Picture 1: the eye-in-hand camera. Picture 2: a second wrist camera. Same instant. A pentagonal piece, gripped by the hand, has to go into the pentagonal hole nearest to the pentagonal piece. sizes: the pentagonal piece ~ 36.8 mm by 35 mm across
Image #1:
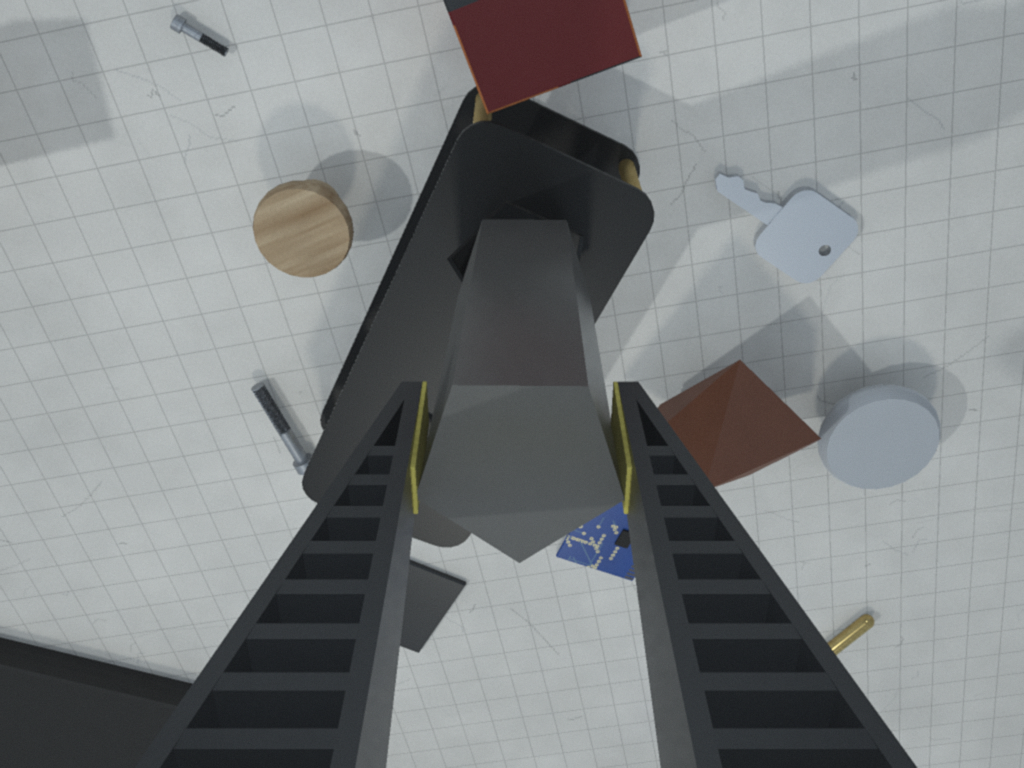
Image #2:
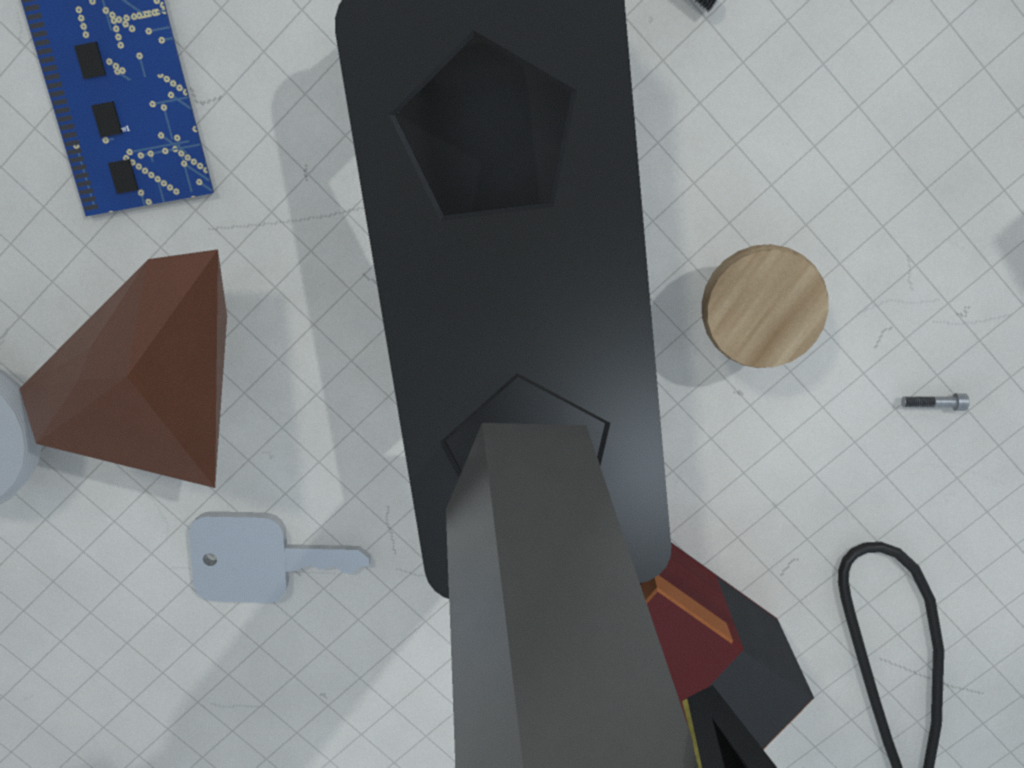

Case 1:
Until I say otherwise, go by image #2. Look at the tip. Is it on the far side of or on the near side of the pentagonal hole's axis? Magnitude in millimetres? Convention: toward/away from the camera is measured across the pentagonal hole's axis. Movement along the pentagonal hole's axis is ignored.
Far side, 2.8 mm

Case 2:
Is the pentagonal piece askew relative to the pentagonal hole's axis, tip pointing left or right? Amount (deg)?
Left, 5 degrees

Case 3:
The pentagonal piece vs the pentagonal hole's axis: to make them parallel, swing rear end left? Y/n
Yes

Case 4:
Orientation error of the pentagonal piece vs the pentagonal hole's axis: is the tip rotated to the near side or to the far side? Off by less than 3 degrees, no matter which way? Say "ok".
Near side

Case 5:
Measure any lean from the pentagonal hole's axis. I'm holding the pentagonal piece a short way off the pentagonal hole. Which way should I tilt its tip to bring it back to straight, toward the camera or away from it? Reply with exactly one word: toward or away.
away

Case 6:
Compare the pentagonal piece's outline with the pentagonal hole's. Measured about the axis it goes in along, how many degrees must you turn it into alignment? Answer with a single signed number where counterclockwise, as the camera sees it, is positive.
-26 degrees
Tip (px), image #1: (524, 275)
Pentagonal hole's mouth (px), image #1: (519, 267)
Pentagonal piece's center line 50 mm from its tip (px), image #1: (522, 339)
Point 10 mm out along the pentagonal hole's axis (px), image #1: (519, 283)
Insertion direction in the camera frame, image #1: [0.00, -0.53, 0.85]
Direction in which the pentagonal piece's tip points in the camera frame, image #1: [0.02, -0.40, 0.92]
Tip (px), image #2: (529, 487)
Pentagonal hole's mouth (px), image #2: (528, 458)
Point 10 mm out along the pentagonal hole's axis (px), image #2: (528, 474)
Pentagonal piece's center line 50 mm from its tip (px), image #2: (556, 626)
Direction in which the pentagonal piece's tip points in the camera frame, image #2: [-0.08, -0.40, 0.91]
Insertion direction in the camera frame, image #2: [0.01, -0.29, 0.96]
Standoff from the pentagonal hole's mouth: 10.3 mm
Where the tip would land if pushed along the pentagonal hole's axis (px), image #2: (529, 469)
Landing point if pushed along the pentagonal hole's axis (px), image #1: (523, 259)

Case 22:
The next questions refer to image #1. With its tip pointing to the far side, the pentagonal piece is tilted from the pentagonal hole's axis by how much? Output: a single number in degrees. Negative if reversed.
8

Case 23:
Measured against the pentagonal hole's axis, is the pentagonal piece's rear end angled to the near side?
Yes
